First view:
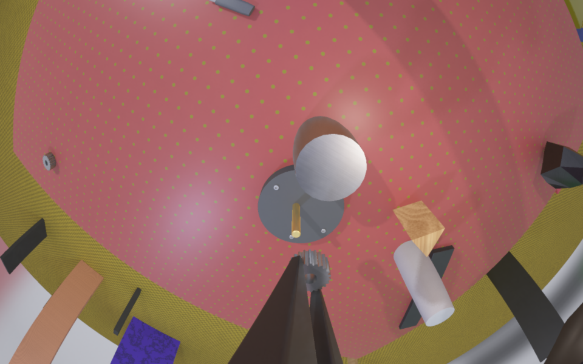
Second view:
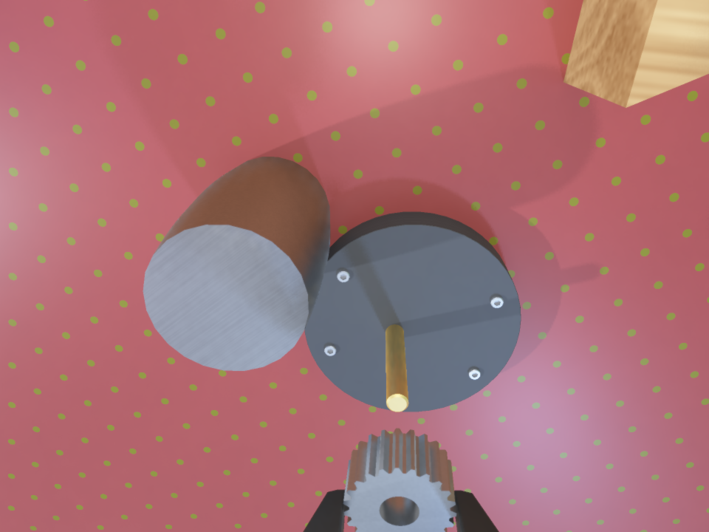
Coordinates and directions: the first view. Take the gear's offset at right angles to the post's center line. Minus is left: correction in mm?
-8 mm
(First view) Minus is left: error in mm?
8 mm
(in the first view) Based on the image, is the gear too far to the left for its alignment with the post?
No
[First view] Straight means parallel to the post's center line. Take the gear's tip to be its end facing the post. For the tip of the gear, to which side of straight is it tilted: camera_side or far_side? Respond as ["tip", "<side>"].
["tip", "far_side"]
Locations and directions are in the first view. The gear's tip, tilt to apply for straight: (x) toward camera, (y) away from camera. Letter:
x
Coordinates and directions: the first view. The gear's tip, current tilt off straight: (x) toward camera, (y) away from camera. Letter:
y
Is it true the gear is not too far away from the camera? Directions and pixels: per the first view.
Yes
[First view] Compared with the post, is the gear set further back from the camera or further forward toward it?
Further forward
